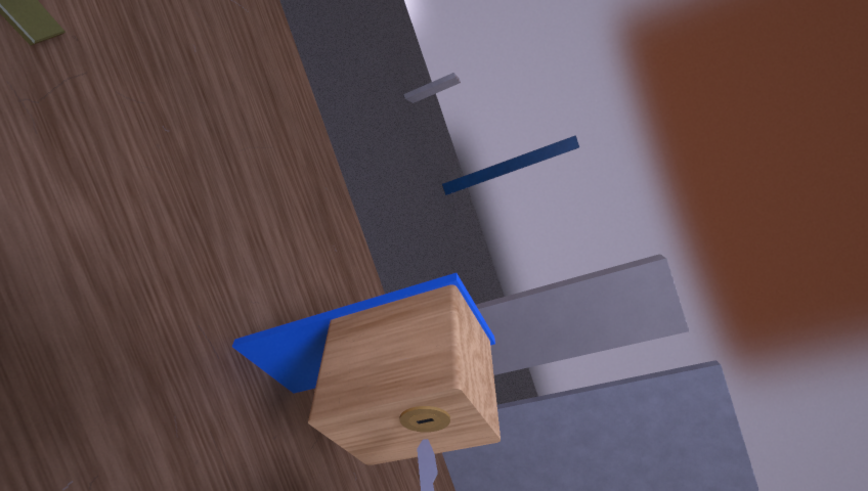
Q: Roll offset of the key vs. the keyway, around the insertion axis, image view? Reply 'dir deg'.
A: cw 23.5

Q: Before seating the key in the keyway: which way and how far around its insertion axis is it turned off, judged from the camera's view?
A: clockwise 23.5°

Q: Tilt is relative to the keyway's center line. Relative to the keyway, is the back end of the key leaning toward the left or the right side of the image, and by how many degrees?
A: Toward the right side, 7.0 degrees

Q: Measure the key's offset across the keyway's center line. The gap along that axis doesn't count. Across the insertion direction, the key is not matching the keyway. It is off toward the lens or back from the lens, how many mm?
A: Toward the lens, 6 mm.
